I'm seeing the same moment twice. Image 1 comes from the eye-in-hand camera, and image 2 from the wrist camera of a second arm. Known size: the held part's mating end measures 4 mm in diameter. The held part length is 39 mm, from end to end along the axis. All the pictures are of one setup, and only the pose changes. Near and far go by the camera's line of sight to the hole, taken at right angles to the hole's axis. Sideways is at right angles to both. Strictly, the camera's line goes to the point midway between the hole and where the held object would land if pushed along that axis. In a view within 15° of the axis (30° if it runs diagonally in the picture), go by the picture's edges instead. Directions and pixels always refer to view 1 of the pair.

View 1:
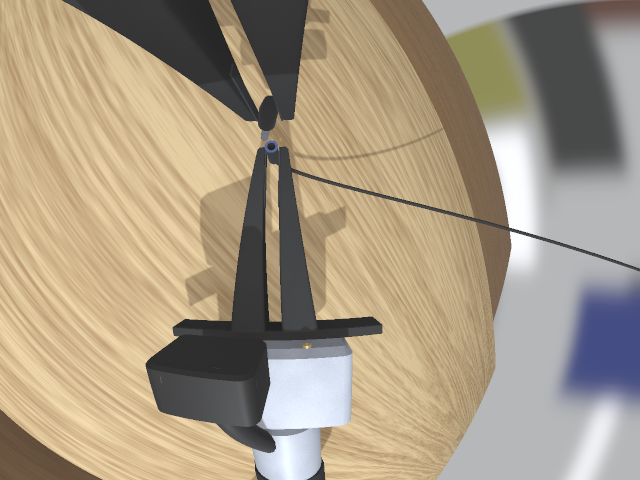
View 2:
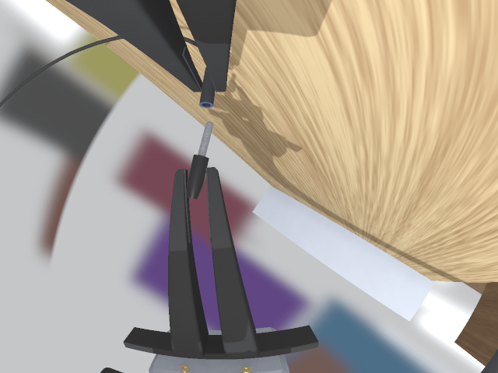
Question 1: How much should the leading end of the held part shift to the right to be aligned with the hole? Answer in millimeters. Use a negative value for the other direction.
2.3
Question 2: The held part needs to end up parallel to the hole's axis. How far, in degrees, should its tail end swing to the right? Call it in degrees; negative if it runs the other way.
-9

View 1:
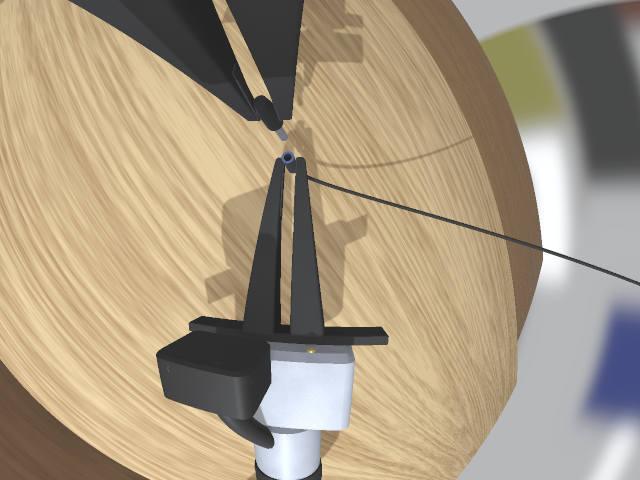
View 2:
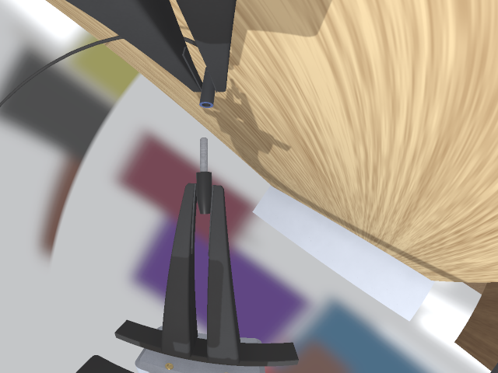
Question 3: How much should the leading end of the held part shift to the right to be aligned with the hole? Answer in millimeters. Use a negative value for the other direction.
-2.7
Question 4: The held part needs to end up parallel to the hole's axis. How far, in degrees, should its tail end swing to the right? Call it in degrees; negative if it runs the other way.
4
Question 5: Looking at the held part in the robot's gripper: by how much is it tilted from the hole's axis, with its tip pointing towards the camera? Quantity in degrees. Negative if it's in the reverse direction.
2

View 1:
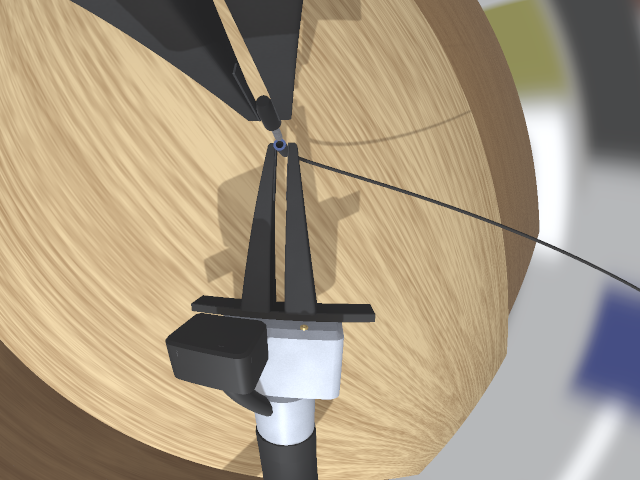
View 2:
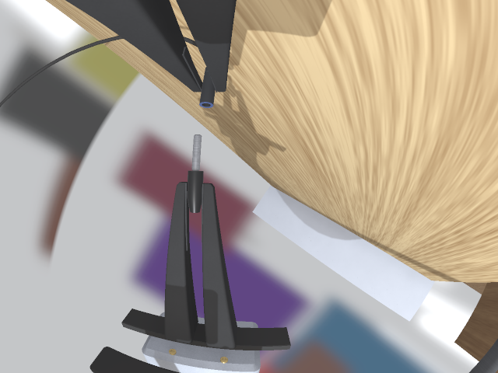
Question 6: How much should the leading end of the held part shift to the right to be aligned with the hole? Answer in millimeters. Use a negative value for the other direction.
-2.5
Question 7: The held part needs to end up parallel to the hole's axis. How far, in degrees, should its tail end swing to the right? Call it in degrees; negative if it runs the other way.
0
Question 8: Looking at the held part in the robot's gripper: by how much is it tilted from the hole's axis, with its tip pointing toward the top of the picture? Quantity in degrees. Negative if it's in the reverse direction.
-8

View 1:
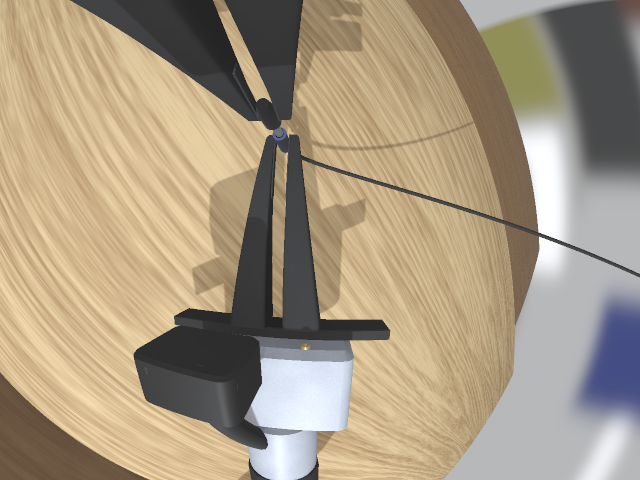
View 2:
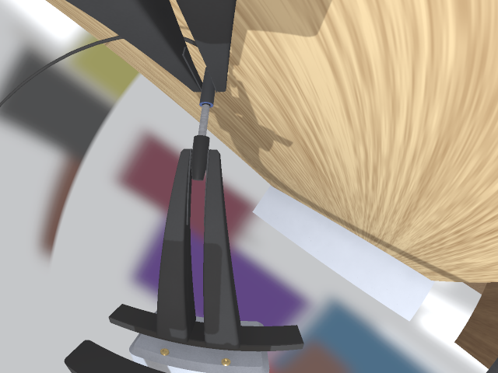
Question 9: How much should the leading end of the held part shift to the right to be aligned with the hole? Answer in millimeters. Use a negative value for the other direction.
-0.1
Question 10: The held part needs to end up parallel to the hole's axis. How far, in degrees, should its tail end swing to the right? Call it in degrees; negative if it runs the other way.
2
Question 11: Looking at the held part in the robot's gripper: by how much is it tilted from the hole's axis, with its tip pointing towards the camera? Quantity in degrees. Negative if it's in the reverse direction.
-3

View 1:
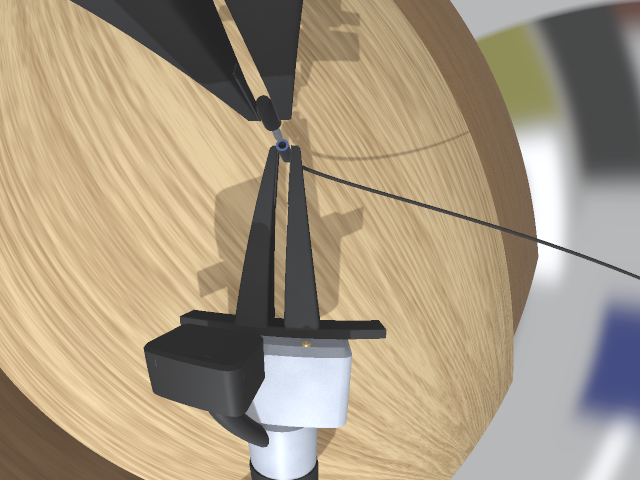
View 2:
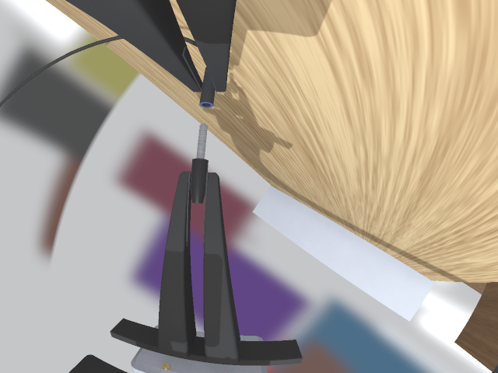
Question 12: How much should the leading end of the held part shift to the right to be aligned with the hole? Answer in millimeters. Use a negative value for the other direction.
0.0
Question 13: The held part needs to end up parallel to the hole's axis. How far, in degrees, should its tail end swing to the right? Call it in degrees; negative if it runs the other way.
0
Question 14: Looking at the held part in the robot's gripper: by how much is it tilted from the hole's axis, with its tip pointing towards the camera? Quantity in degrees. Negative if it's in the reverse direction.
0

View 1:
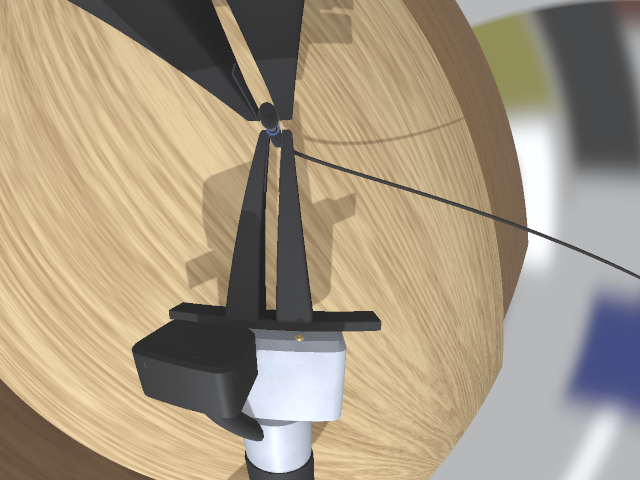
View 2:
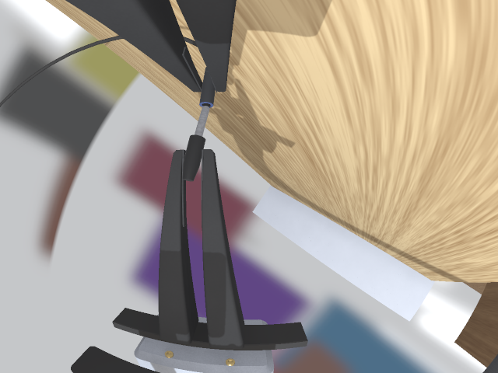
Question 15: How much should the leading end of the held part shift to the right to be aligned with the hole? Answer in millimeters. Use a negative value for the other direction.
0.1
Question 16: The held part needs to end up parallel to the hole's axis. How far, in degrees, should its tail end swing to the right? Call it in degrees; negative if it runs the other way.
-1
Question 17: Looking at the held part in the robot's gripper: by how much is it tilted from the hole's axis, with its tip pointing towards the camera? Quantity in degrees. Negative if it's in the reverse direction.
-10
